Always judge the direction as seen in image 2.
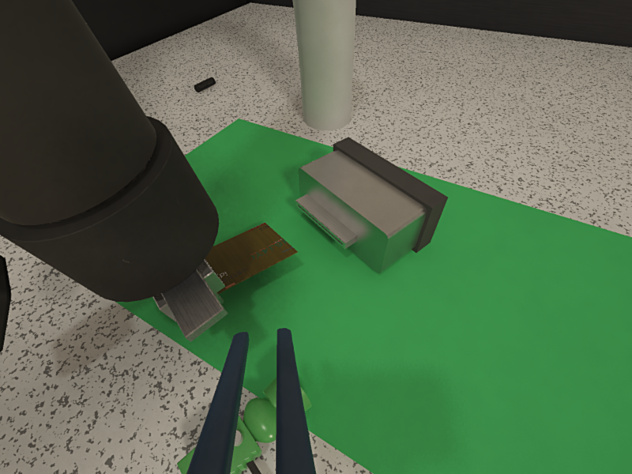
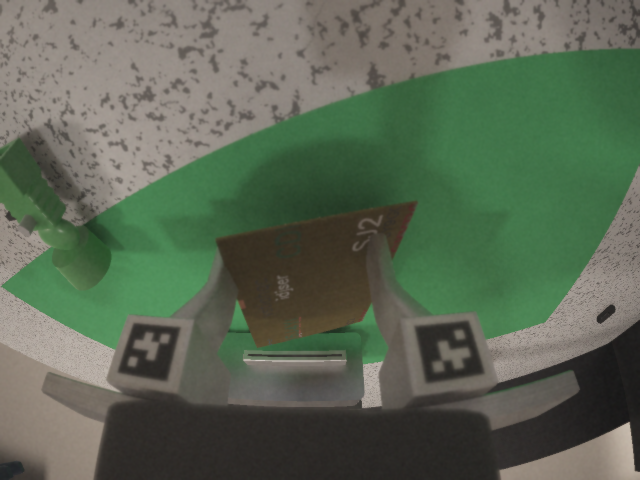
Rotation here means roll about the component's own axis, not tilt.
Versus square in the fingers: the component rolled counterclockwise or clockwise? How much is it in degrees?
counterclockwise, 16 degrees
